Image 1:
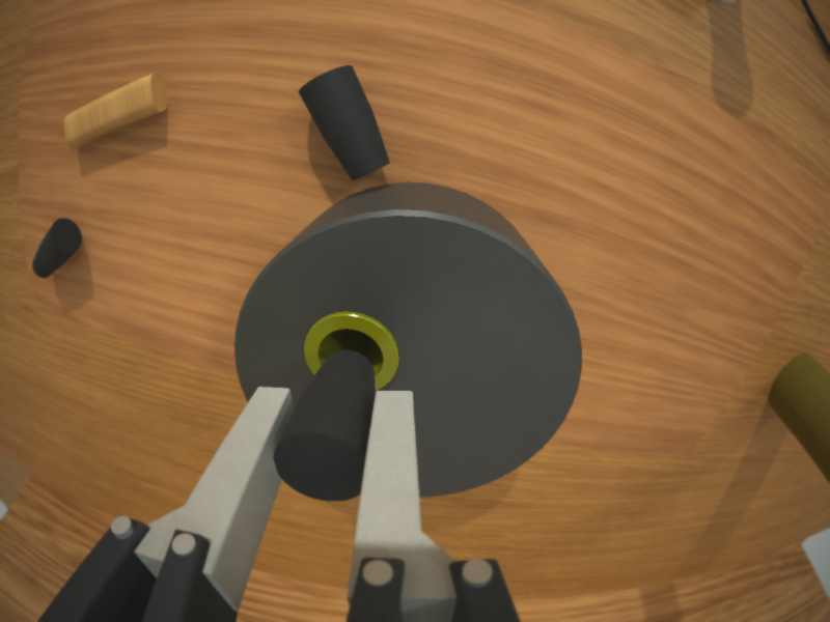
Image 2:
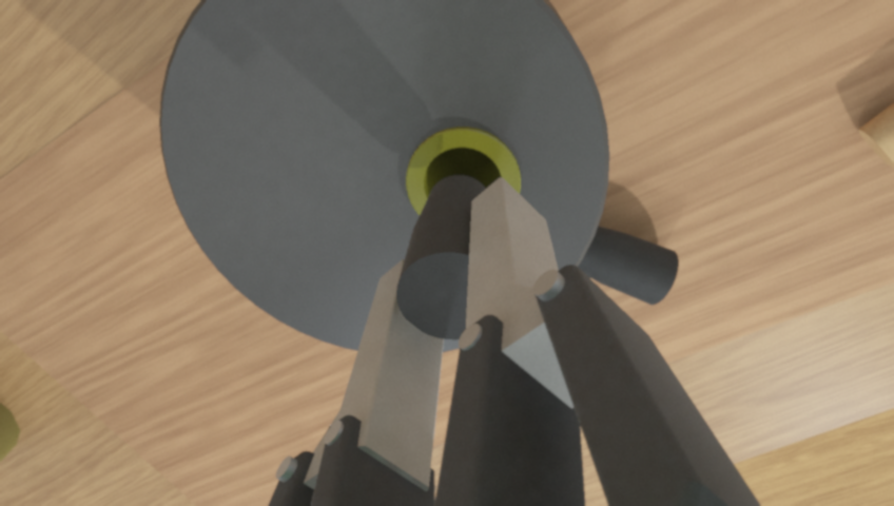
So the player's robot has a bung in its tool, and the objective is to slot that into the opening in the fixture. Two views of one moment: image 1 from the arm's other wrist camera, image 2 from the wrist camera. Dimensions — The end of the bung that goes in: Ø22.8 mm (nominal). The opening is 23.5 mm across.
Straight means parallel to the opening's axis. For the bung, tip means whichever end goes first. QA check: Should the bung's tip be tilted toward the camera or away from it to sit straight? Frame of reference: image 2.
The tip should be tilted 3.6° away from the camera.
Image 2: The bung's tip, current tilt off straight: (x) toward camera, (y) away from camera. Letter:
x
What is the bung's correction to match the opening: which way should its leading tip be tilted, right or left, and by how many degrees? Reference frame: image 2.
Right, 1.9 degrees
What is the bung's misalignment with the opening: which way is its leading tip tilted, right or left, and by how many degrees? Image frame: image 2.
Left, 1.9 degrees
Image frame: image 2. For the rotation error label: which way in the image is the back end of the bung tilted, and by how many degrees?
Right, 1.9°
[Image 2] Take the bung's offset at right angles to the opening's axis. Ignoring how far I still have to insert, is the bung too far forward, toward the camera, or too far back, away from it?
It's too far back.
